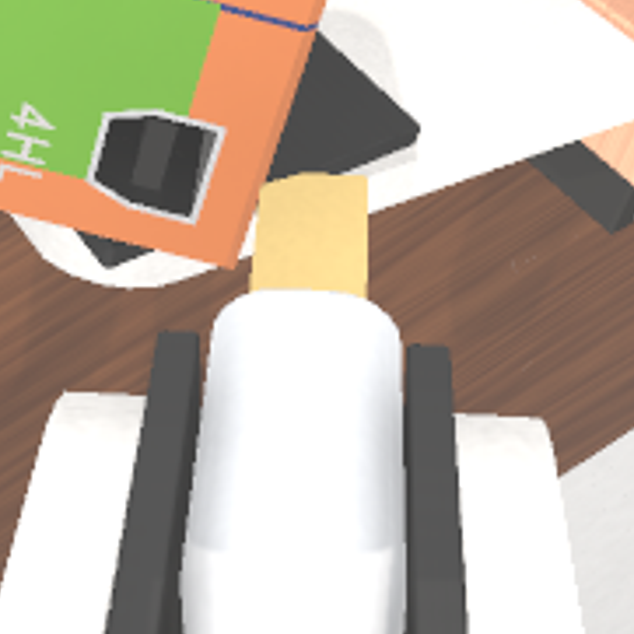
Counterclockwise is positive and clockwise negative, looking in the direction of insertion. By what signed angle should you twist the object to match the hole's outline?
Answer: -15.0°
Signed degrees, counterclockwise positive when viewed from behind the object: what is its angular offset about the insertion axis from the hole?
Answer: +15.0
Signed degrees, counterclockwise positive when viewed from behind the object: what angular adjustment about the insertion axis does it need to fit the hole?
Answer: -15.0
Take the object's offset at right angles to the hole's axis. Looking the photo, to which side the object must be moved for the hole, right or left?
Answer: Left
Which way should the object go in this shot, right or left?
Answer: It should go left.
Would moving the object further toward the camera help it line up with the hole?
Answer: No
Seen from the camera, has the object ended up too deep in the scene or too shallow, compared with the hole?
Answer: Too shallow
